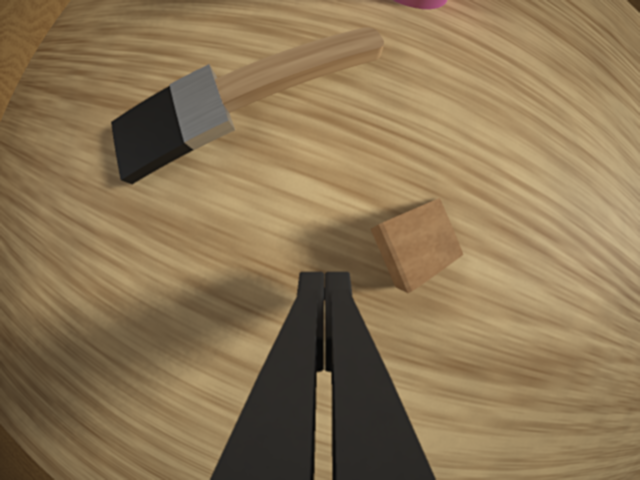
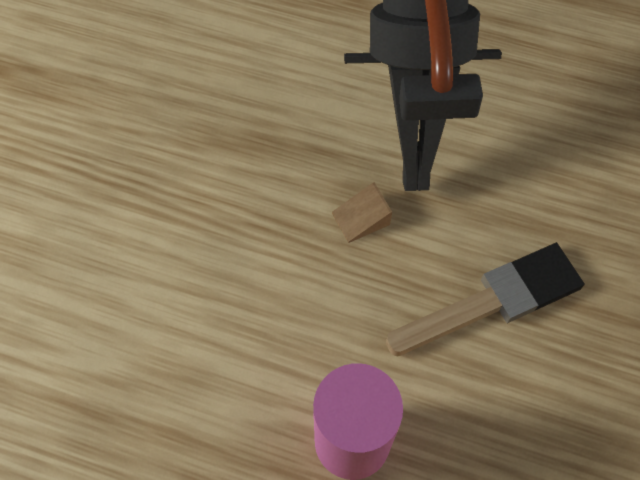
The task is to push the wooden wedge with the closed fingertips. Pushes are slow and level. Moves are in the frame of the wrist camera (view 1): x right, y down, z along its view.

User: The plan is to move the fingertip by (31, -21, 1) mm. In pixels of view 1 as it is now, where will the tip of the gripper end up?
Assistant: (394, 240)

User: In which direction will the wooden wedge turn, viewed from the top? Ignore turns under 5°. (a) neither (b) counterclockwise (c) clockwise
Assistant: c
